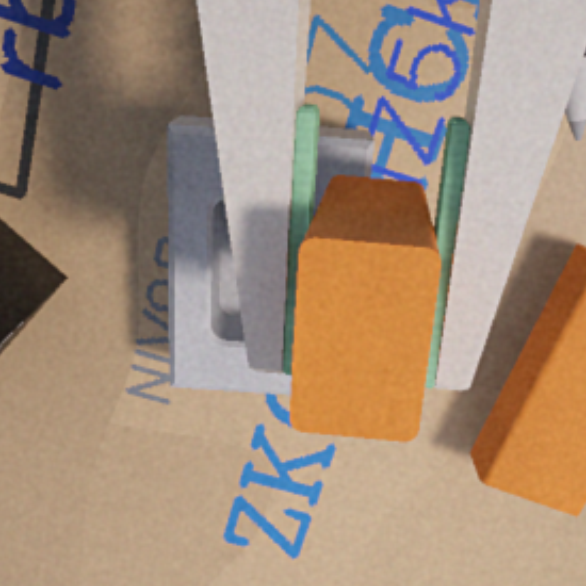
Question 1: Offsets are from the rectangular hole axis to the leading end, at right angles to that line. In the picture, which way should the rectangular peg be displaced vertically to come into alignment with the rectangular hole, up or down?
Down
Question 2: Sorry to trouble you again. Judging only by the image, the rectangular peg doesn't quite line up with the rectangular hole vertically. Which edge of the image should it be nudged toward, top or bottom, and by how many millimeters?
Bottom, 5.7 mm
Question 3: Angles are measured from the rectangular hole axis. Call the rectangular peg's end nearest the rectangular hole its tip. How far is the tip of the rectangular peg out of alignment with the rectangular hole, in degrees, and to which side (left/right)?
4.3 degrees, right
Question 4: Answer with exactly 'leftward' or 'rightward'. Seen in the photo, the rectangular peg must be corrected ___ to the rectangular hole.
leftward
